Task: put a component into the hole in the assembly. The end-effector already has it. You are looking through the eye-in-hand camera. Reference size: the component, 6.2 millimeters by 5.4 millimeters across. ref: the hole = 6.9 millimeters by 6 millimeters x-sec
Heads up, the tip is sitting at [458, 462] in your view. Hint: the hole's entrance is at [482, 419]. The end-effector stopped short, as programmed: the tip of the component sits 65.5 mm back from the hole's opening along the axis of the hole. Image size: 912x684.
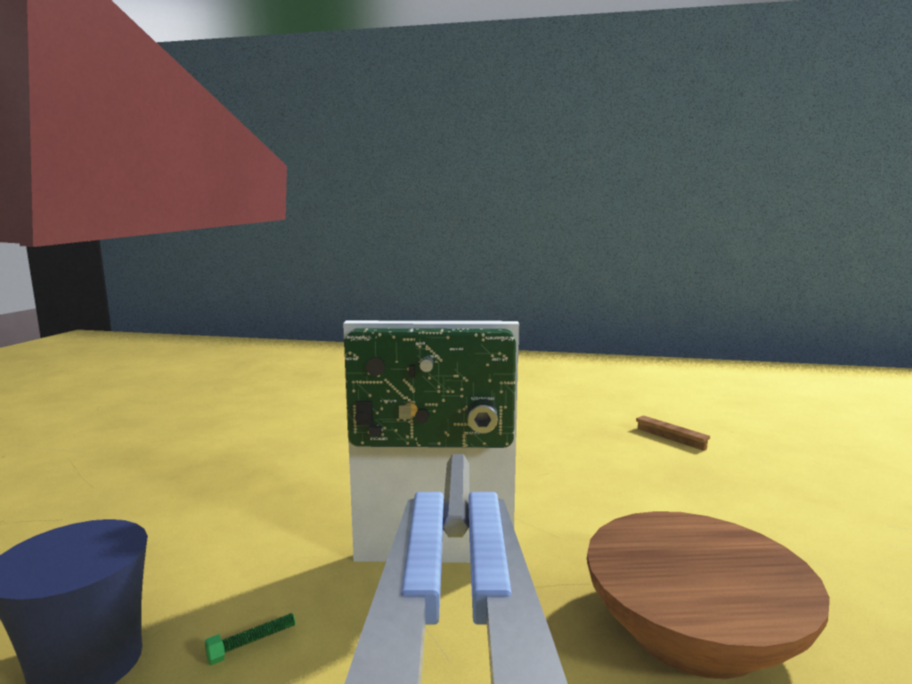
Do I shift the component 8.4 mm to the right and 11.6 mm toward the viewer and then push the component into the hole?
No. That move goes the wrong way. Move the component 8.4 mm to the right and 11.6 mm away from the viewer. Then guide it straight in.
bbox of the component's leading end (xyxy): [447, 453, 468, 471]
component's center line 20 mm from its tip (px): [456, 496]
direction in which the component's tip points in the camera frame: [0.02, -0.21, 0.98]
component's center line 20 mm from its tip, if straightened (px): [456, 496]
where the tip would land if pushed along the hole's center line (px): [460, 392]
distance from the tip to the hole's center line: 14.3 mm
